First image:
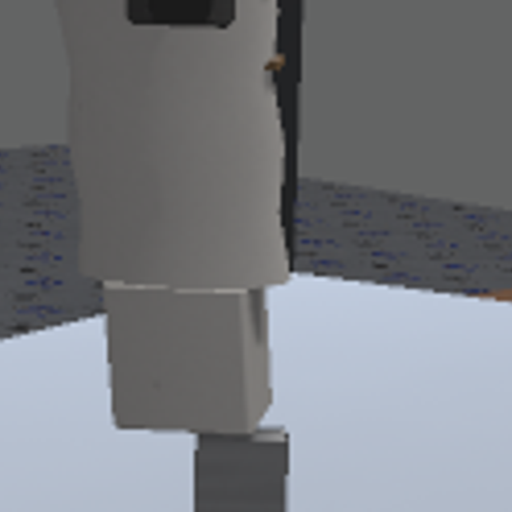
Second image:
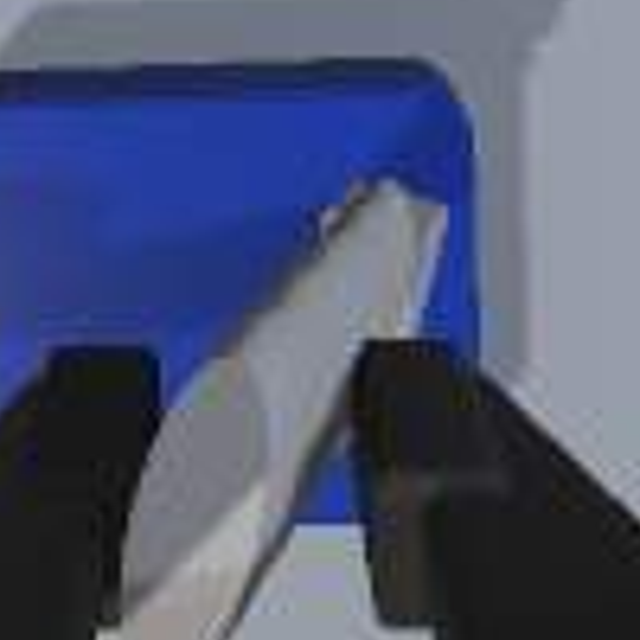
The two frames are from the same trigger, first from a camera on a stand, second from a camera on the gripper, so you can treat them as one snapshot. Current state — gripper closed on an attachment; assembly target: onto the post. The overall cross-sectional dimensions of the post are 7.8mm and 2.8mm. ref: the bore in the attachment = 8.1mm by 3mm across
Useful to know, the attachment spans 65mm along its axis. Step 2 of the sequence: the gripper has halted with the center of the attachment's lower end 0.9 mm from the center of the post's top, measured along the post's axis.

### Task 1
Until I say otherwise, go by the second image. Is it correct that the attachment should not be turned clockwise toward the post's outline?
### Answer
Yes

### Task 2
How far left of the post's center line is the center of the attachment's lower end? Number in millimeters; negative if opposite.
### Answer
-1.0

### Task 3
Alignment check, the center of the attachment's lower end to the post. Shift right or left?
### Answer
Left

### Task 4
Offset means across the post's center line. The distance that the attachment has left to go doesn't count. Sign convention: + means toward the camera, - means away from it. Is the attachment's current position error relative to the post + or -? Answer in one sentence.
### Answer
The error is +.

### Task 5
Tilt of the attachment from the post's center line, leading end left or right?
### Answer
Right

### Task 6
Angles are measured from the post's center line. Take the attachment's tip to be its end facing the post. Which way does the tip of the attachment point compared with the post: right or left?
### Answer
Right

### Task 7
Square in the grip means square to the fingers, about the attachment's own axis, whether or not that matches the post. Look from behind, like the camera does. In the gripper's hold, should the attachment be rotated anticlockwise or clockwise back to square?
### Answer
It should be rotated anticlockwise by 16 degrees.

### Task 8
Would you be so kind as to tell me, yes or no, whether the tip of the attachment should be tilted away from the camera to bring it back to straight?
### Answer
No

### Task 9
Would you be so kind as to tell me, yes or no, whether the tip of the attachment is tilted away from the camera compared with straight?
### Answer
Yes
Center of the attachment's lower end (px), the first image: (193, 416)
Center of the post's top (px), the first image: (242, 429)
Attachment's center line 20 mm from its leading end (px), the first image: (179, 195)
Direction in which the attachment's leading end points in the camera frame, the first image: [-0.03, 0.93, 0.38]
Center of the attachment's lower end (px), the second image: (381, 272)
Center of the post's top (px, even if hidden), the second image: (379, 324)
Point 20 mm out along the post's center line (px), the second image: (399, 412)
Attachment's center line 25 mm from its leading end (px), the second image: (328, 345)
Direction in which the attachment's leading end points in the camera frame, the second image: [0.31, -0.07, 0.95]
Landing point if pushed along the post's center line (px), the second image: (381, 269)
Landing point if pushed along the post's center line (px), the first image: (193, 427)
